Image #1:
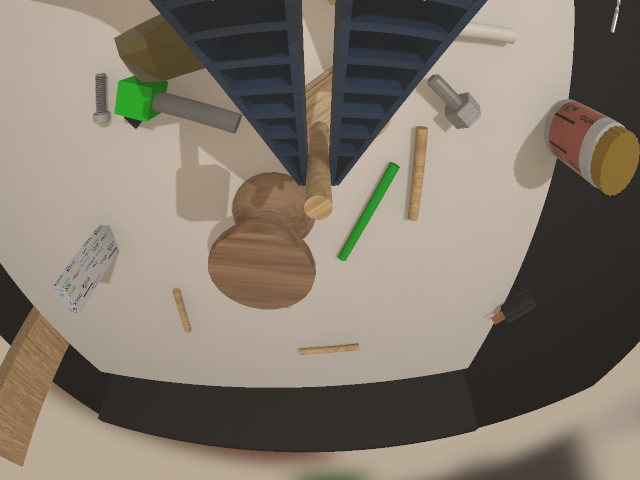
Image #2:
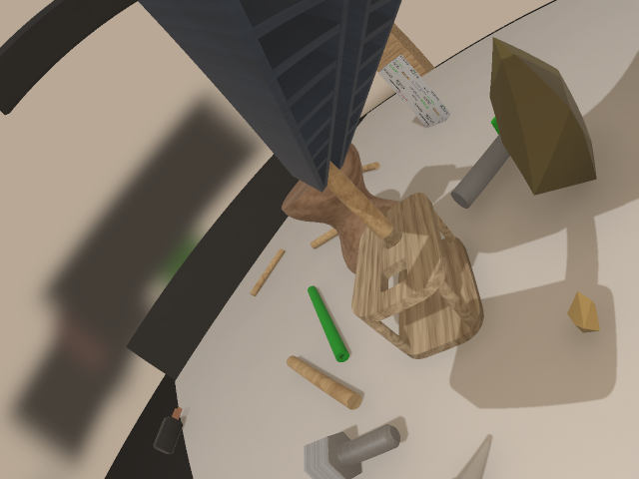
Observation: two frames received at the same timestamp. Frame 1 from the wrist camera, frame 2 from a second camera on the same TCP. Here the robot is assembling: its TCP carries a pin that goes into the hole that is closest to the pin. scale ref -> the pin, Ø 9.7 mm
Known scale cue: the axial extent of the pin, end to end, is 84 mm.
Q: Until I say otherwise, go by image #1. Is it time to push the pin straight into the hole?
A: Yes. It's lined up and straight, so slide it straight in.
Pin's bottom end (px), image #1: (318,133)
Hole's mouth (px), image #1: (318,130)
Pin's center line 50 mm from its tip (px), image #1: (318,166)
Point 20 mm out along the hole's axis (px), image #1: (318,141)
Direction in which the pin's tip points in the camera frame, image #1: [0.00, -0.64, 0.76]
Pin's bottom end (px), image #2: (385,231)
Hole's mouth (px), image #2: (392,239)
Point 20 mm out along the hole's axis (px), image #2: (367,212)
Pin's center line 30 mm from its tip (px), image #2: (344,189)
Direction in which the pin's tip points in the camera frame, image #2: [0.71, 0.62, 0.33]
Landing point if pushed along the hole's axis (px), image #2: (393,239)
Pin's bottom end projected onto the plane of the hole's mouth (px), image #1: (318,130)
